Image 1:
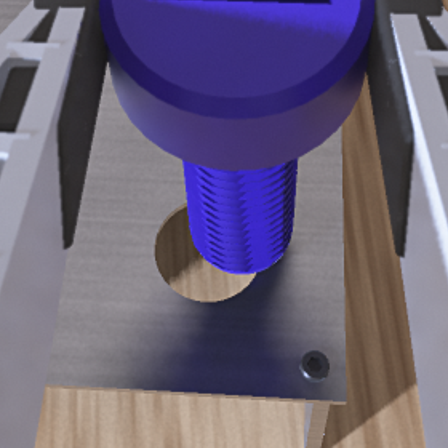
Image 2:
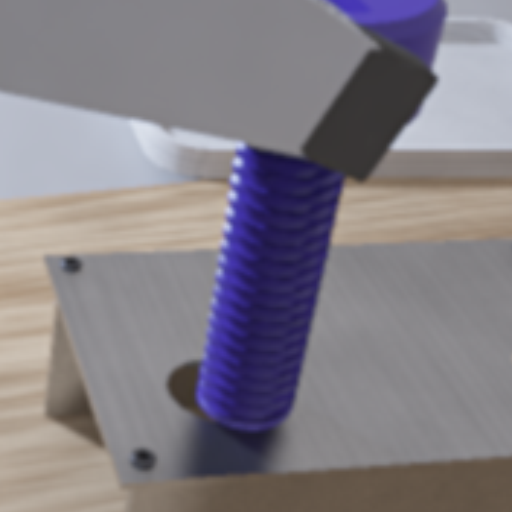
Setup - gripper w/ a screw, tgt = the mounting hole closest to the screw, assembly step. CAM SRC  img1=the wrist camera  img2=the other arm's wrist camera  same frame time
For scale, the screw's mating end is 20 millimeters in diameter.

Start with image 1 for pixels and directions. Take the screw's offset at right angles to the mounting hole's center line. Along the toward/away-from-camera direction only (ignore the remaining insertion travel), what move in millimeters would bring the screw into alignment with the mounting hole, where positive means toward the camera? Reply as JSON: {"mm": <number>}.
{"mm": 3.8}
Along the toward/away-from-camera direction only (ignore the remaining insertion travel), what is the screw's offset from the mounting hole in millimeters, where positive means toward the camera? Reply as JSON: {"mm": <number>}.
{"mm": -3.8}
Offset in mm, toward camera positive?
-3.8 mm
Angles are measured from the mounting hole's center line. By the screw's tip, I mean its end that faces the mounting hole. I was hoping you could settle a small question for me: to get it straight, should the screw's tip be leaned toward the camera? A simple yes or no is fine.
Yes
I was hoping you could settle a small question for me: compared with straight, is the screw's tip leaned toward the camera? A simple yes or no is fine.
No
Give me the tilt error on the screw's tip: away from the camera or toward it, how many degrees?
Away from the camera, 3°
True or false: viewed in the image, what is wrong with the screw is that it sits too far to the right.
True
